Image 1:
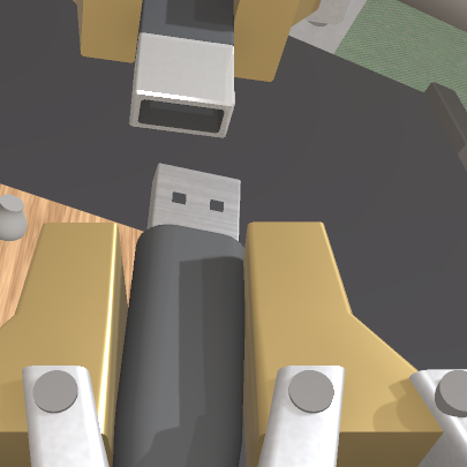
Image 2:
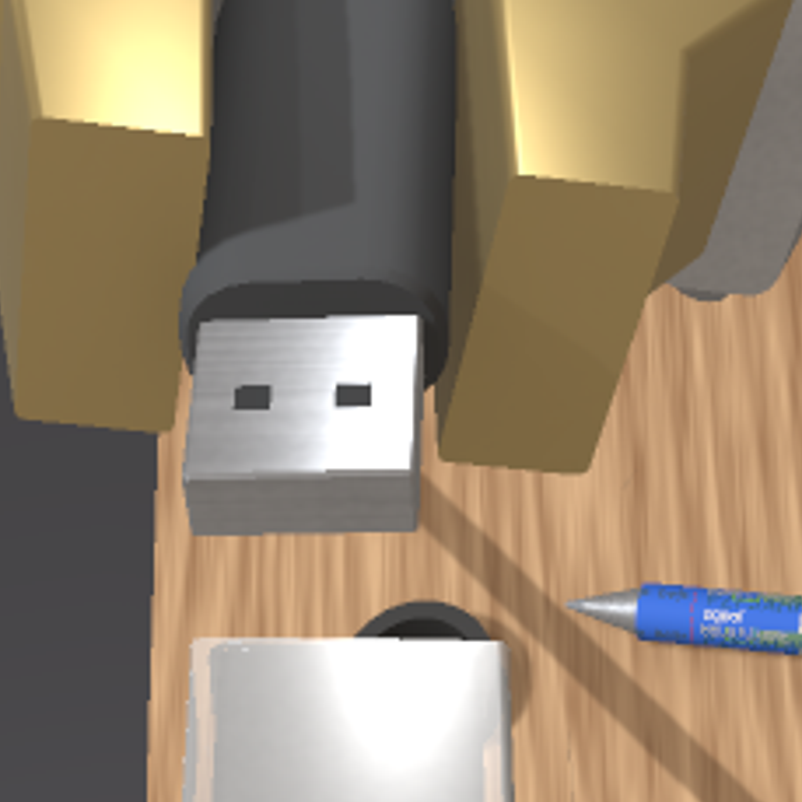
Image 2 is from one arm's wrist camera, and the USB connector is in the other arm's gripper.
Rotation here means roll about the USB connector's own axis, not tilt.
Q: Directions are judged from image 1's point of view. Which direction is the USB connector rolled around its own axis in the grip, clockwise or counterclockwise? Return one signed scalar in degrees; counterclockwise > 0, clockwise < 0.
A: -13
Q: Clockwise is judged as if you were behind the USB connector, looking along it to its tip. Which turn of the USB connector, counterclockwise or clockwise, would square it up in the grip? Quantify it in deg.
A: 13° counterclockwise
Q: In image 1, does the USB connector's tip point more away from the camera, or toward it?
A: away
